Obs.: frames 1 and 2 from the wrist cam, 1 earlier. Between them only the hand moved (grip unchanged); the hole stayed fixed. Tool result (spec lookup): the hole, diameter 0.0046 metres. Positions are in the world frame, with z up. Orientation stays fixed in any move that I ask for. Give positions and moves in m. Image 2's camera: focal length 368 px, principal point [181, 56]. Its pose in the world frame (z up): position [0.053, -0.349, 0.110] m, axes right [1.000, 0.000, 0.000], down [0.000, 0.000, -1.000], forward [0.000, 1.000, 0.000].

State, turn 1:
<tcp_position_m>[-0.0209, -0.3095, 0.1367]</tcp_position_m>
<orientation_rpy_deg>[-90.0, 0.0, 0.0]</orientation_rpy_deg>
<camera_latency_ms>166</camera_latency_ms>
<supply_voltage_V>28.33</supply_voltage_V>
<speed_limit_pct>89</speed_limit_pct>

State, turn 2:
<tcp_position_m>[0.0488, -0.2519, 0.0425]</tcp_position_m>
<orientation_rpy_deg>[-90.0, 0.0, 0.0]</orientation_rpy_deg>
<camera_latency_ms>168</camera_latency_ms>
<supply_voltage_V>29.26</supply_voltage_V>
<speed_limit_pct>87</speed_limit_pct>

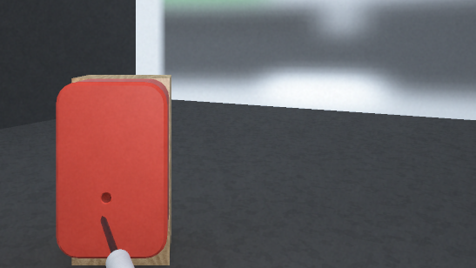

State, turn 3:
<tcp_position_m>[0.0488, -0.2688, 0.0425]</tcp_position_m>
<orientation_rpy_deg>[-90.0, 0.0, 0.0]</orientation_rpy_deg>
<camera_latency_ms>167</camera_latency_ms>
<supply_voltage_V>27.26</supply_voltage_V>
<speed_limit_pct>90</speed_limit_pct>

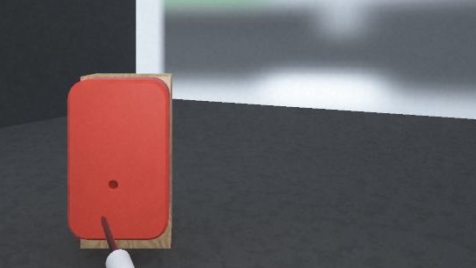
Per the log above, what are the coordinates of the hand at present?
[0.0488, -0.2688, 0.0425]

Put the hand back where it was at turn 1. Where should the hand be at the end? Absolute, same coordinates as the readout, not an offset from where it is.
[-0.0209, -0.3095, 0.1367]

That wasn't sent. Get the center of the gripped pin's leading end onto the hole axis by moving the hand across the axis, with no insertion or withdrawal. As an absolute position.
[0.0490, -0.2688, 0.0476]

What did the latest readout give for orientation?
[-90.0, 0.0, 0.0]
